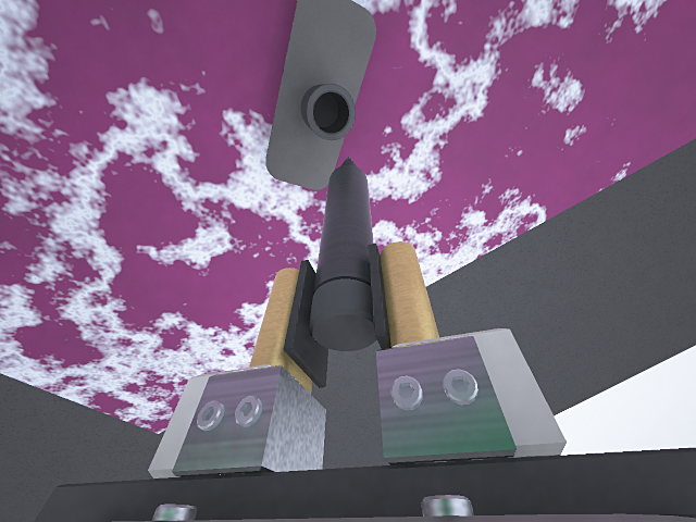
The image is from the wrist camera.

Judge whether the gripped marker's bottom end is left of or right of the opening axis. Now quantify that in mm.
right, 8.3 mm
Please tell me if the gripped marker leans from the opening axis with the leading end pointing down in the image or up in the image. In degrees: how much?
up, 10°
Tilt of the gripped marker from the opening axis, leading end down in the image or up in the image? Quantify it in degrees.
up, 10°
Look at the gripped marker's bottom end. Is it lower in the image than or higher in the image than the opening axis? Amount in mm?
lower, 21.9 mm
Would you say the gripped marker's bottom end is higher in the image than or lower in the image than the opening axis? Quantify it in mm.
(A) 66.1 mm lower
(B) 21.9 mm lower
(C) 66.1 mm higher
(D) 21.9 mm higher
B
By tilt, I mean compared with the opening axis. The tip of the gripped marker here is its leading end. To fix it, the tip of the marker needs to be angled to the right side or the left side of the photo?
It needs to be angled to the left side.
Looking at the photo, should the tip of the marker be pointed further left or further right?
It should be pointed further left.
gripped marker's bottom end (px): (348, 158)
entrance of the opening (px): (331, 113)
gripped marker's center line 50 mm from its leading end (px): (347, 204)
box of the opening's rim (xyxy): [313, 92, 349, 133]
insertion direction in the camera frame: [-0.24, -0.52, 0.82]
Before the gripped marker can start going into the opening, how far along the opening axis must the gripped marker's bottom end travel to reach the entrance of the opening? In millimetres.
Hard to tell from nearly end-on: about 0 to 15 mm. A side view would settle it.
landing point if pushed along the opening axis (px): (347, 157)
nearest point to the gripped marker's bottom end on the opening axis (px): (332, 113)
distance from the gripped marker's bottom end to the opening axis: 23.4 mm
